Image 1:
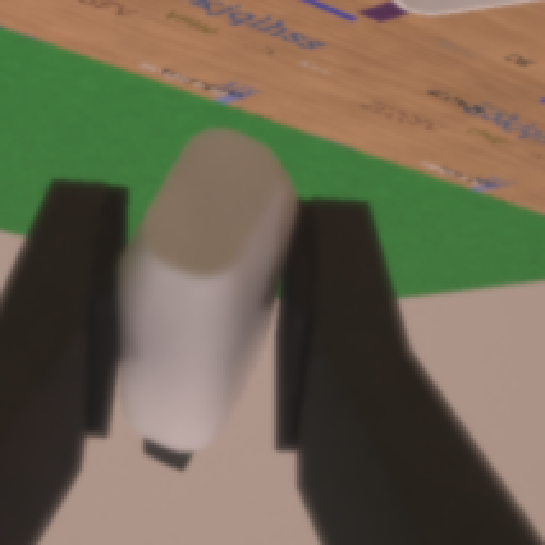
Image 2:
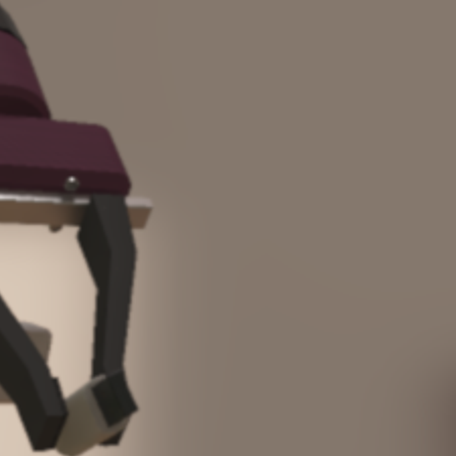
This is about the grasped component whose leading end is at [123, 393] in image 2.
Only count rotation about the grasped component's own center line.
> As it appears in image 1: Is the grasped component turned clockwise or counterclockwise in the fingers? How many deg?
Clockwise, 22°
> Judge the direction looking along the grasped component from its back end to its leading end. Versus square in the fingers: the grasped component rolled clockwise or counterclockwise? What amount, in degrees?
Clockwise, 22°
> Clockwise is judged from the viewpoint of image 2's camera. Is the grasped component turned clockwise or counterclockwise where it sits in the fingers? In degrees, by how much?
Counterclockwise, 22°
